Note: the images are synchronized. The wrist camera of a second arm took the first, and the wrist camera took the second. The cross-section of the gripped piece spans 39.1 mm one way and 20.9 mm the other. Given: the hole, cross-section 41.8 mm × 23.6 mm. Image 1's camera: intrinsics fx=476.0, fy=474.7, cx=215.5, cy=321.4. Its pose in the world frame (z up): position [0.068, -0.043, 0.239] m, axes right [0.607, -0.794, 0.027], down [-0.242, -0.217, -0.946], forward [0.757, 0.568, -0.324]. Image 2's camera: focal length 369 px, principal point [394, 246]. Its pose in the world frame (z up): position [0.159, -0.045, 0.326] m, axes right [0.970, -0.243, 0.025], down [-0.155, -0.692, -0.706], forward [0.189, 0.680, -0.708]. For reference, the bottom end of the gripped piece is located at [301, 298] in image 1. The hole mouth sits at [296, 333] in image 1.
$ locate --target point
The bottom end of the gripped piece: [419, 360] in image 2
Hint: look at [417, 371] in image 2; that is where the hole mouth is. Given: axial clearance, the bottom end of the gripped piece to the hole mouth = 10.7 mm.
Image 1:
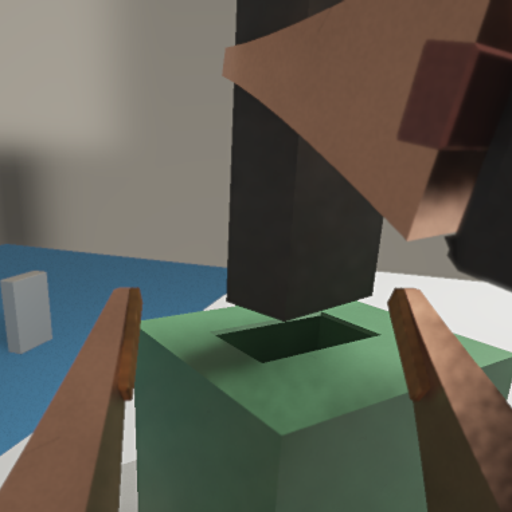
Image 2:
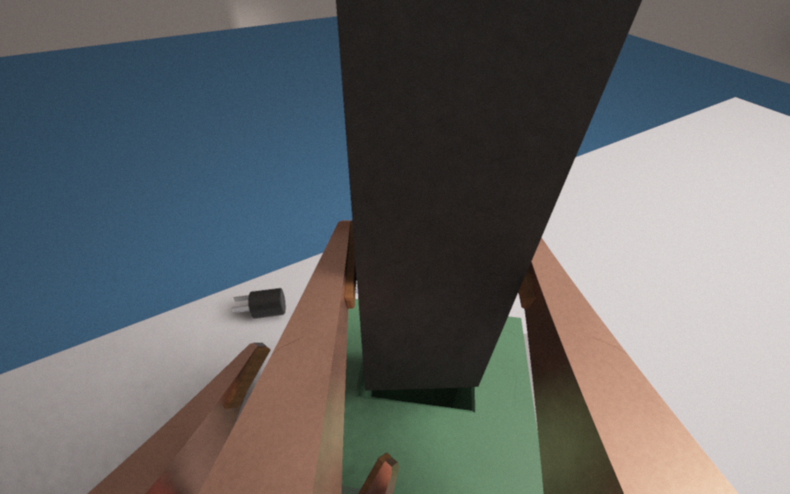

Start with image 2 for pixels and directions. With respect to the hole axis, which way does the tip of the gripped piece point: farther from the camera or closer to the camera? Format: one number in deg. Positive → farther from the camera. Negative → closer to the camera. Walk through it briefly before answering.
If it were straight, the gripped piece would be seen about 28° from end-on
It's seen about 28° from end-on
Its tail end leans 28 - 28 = 0°
=> 0
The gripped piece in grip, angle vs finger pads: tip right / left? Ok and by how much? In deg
Left, 1°
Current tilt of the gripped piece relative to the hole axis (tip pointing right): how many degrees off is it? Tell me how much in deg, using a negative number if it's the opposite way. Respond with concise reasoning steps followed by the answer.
Tip at [419, 360]
50 mm back along its center line: [432, 269]
If it were straight, that would be at [432, 269]
The difference has a component of 0.0 px right
At about 3.77 px/mm, that's 0.0 / 3.77 = 0.0 mm
Its tail end leans asin(0.0 / 50) = 0° that way
=> 0
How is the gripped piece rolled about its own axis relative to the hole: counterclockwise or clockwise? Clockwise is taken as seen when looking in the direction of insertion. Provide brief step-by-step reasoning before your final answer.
Across its tip, its midline runs from [365, 362] to [472, 358]
Matched to the hole, that would run from [366, 353] to [473, 367]
So it's rolled about 10° counterclockwise
=> Counterclockwise
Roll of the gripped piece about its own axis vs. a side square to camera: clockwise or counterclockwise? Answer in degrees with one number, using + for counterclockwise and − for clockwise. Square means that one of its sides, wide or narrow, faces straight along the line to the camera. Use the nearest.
13
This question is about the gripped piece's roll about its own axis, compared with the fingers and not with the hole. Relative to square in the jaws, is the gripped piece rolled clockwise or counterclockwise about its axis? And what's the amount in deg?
Counterclockwise, 3°
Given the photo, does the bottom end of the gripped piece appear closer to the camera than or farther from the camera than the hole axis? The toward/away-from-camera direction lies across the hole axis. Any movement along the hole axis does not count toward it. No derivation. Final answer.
Closer
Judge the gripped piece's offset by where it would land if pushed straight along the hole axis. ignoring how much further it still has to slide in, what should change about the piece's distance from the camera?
make it farther
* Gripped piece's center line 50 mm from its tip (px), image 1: [319, 106]
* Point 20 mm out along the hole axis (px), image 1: [301, 266]
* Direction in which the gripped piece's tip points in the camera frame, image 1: [-0.03, 0.95, 0.32]
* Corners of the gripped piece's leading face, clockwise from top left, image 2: [365, 336], [467, 333], [478, 386], [365, 390]
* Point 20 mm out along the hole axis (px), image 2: [421, 344]
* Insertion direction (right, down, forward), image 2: [-0.03, 0.71, 0.71]
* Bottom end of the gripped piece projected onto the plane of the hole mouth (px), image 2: [417, 374]
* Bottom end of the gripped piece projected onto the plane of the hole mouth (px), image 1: [298, 334]
